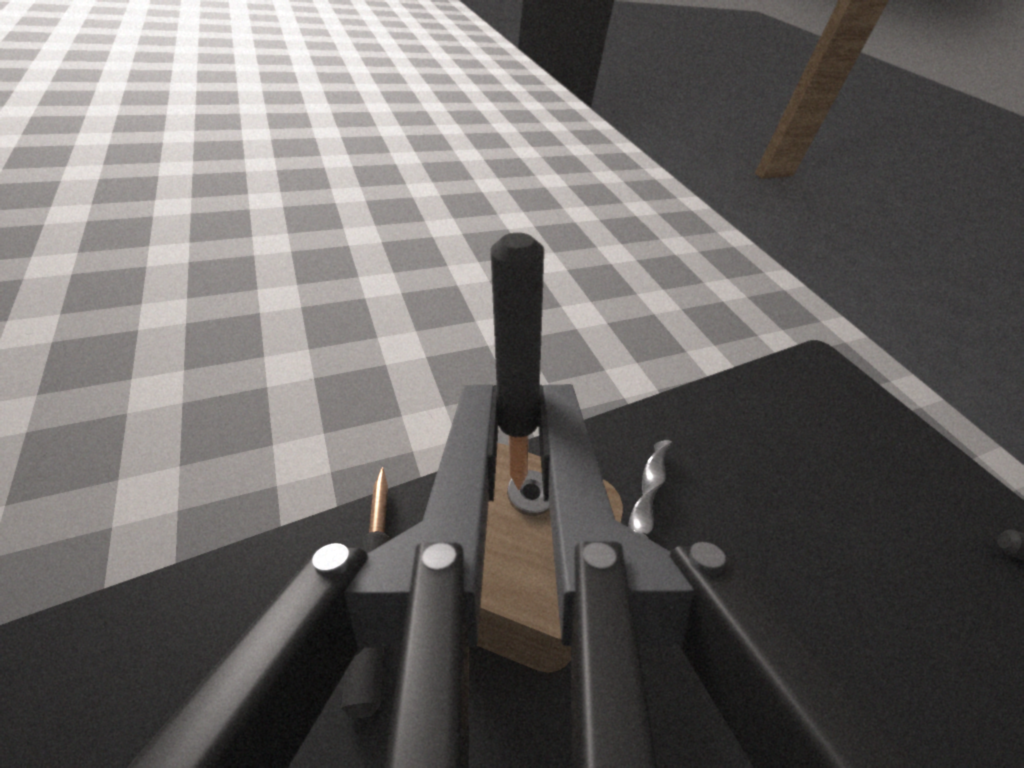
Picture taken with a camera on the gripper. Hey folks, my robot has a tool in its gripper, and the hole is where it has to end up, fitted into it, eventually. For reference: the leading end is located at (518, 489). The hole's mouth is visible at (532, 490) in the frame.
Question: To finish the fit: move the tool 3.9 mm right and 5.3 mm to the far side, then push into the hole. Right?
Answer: Not yet. Swing the tool's top 8.3 degrees right and 3.1 degrees to the near side, pivoting on its leading end. Then make that move, and slide it straight in.

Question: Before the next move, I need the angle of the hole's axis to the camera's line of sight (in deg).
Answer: 31.3

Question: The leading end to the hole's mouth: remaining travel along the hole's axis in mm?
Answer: 7.3 mm

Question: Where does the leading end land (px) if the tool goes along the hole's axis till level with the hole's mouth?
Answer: (515, 501)

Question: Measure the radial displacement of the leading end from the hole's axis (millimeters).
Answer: 6.6

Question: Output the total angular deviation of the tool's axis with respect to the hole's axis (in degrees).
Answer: 8.9
